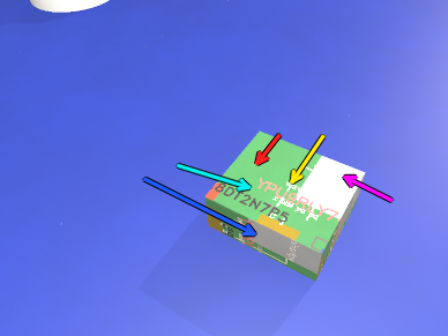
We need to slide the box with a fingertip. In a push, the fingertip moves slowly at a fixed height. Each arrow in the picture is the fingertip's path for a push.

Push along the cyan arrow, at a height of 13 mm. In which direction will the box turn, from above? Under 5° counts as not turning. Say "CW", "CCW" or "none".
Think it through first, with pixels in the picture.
The push goes from (178, 165) to (248, 187).
In the picture, it goes mostly right.
The center of mass is at (285, 199).
The push's line passes through the center of mass.
Pushing right, through the center of mass, slides it with almost no turn.
Answer: none
